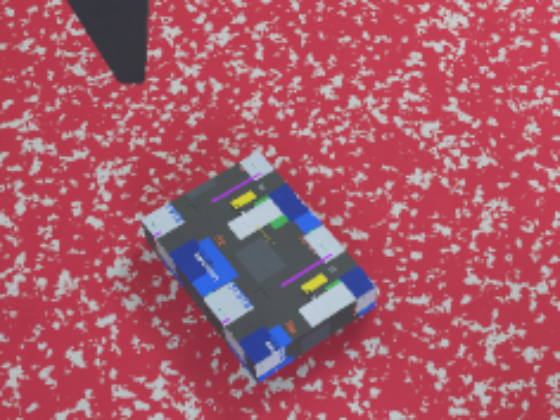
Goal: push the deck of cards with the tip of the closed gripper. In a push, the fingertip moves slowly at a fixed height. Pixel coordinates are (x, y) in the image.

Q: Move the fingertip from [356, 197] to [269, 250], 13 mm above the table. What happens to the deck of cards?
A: It slides along with almost no turn.
